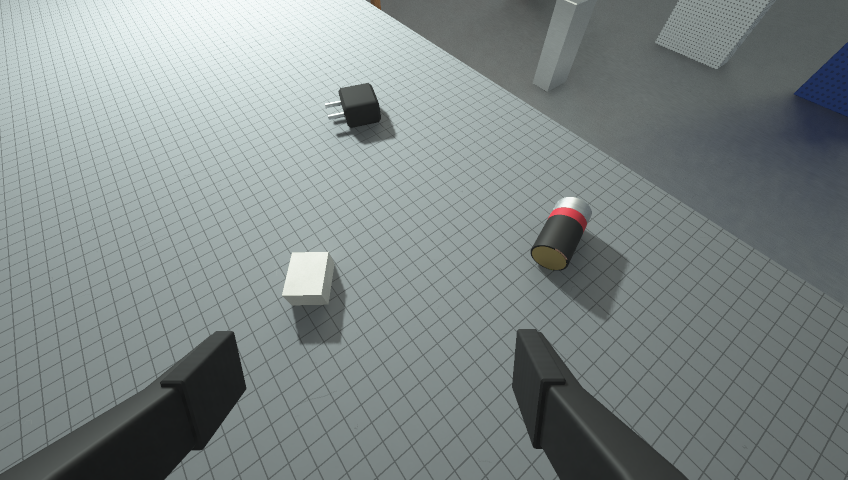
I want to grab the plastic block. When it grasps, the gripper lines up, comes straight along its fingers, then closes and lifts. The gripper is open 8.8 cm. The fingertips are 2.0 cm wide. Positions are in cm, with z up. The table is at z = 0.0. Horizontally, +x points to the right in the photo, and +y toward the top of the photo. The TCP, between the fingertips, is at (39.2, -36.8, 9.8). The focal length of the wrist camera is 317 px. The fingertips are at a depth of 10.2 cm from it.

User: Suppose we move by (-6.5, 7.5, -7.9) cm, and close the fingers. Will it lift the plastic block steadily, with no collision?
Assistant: Yes

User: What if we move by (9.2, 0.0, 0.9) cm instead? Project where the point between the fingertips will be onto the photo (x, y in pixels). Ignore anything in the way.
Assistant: (684, 352)

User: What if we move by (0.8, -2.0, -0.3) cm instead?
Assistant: (400, 431)
